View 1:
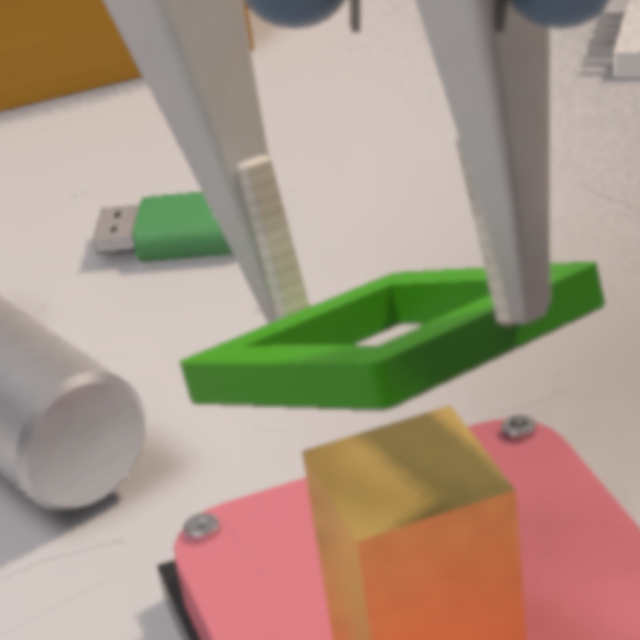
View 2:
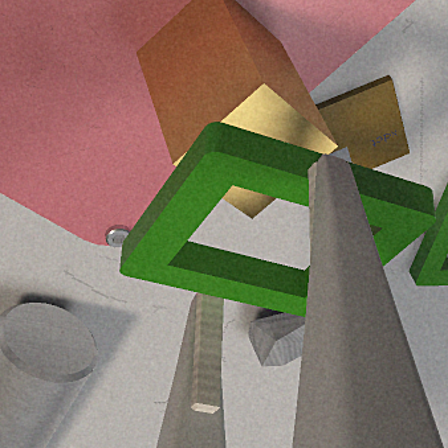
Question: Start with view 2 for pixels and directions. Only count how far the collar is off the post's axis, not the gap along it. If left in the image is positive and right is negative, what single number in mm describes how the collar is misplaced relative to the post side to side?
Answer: +1.8 mm
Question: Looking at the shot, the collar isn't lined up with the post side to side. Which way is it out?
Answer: Left
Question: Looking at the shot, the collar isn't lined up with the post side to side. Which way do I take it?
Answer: Right
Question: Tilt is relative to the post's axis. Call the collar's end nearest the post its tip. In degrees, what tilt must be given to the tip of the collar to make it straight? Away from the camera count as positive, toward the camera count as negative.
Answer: +10°
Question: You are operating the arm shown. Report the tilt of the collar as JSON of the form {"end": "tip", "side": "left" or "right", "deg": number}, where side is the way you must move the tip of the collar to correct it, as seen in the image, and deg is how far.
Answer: {"end": "tip", "side": "left", "deg": 19}
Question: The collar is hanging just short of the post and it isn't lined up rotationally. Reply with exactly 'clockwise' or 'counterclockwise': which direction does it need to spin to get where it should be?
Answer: clockwise
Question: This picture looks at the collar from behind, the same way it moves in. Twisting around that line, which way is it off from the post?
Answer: Counterclockwise.
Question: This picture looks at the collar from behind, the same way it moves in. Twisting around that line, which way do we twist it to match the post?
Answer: Clockwise.
